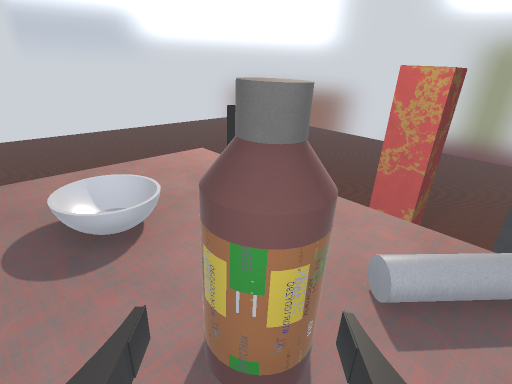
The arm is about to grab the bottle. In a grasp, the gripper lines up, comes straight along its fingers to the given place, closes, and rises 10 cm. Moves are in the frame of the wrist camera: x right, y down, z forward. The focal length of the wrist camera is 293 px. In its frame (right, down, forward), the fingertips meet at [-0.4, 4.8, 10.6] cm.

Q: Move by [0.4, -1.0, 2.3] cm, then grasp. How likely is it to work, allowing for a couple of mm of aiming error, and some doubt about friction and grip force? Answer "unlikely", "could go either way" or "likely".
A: could go either way

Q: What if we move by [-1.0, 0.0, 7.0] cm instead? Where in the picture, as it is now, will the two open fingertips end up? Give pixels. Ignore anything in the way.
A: [175, 270] and [290, 273]

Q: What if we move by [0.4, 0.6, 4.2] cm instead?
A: [187, 296] and [323, 300]
